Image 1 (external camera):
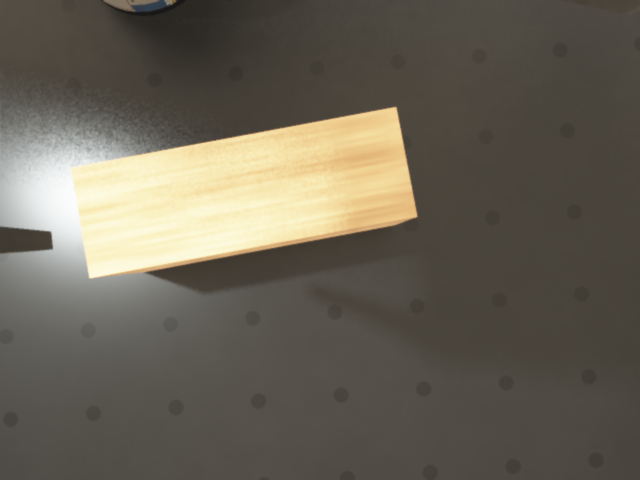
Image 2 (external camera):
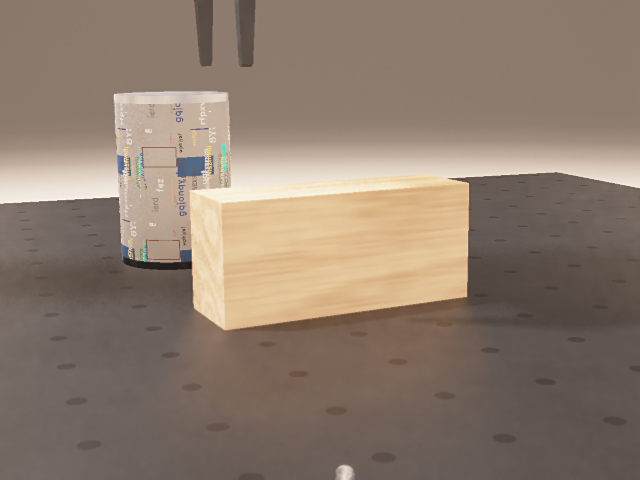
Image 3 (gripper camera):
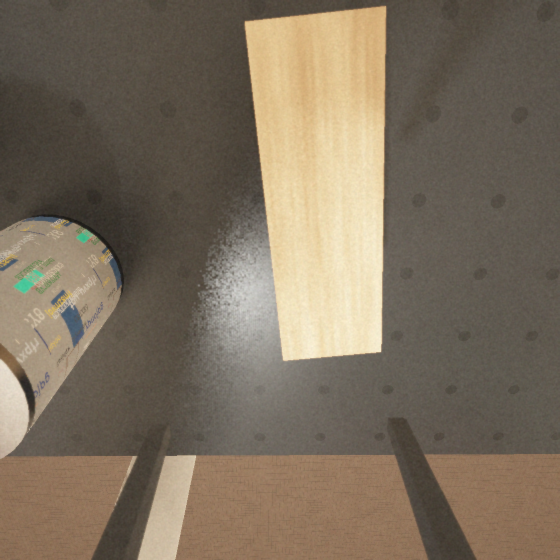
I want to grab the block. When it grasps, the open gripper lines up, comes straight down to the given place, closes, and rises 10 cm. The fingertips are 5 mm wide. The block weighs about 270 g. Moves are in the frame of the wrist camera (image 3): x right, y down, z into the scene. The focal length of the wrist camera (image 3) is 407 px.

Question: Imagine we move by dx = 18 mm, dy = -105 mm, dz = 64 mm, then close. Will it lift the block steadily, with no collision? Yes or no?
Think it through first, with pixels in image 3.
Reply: Open fingertips: (243, 164) and (390, 161)
Their height above the table: 25 mm
Way in: clear.
The fingers overlap it by 38 mm from their tips.
Width at the pads: 48 mm
Once gripped, the pads press on it head-on.
Weight: about 270 g
Center of mass: (317, 197), 15 mm horizontally from the middle of where it's gripped
The pads can hold that.
Answer: Yes
